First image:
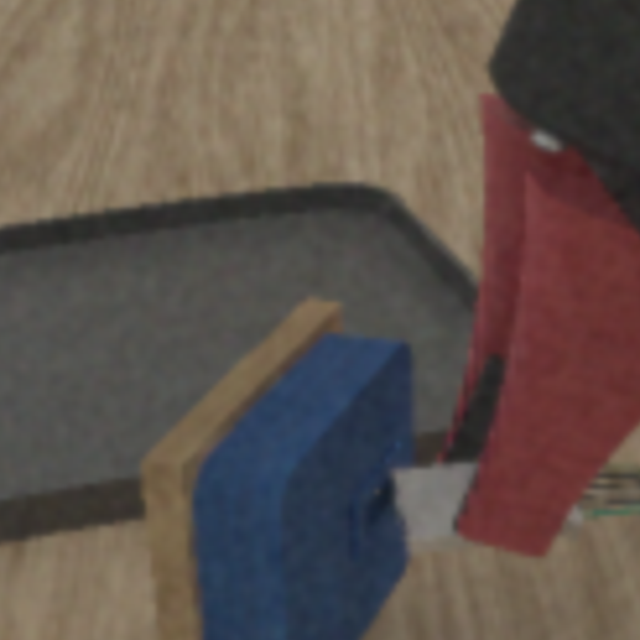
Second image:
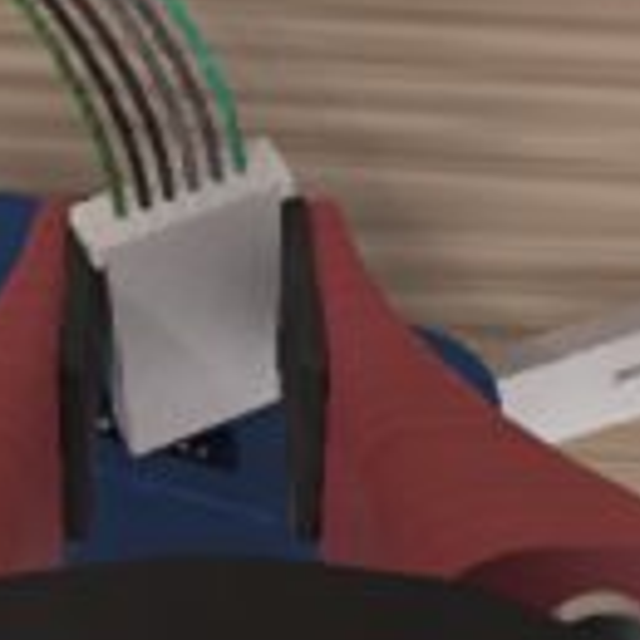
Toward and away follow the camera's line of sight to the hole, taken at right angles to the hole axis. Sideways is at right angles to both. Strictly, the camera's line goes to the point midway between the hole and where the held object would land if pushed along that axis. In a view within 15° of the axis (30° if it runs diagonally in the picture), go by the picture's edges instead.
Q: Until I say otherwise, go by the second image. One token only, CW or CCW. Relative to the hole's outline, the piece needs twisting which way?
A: CW

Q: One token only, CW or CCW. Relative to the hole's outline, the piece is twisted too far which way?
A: CCW

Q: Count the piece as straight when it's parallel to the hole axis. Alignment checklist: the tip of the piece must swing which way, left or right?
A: left

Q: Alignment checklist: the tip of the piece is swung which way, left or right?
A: right

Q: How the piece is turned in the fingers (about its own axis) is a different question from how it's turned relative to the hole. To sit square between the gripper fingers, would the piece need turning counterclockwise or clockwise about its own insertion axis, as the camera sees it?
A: Clockwise

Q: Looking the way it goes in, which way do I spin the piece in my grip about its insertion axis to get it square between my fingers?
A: Clockwise

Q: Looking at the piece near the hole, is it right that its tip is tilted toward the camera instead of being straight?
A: No

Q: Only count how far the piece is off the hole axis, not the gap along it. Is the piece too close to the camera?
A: No.

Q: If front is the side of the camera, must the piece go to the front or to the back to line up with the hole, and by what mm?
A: To the front, 2 mm.

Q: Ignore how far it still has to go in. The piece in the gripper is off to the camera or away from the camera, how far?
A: Away from the camera, 2 mm.

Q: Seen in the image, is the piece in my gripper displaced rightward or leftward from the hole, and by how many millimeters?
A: Rightward, 1 mm
